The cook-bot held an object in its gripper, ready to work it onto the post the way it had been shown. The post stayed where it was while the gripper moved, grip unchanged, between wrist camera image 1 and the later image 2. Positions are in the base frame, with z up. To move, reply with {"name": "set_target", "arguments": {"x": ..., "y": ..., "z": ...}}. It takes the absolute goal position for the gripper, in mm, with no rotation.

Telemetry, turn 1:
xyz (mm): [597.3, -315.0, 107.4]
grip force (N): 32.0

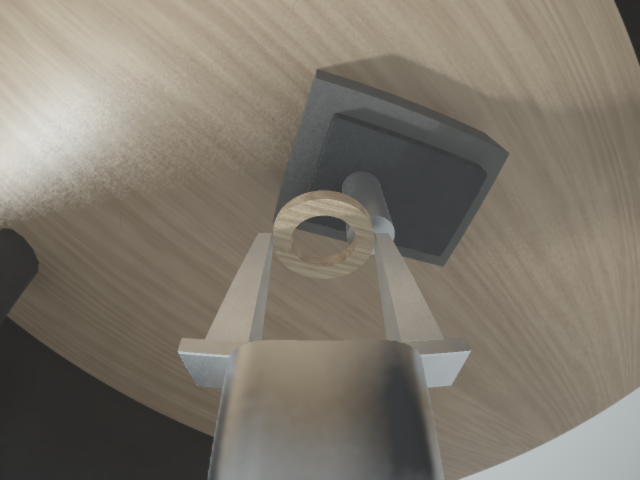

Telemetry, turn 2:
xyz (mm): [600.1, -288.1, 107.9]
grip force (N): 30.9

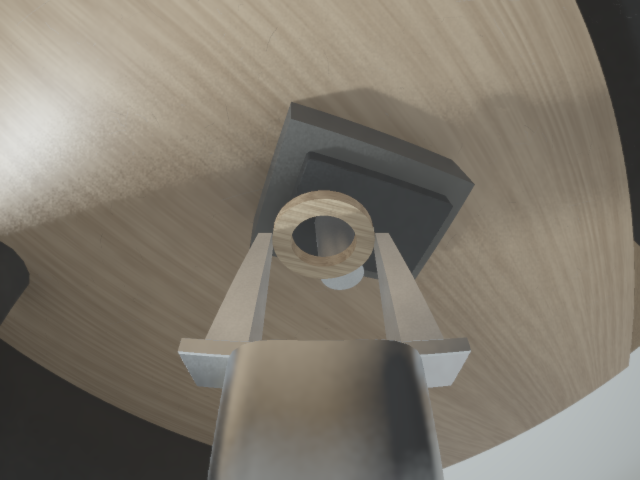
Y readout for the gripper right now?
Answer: -288.1 mm
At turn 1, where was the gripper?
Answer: [597.3, -315.0, 107.4]
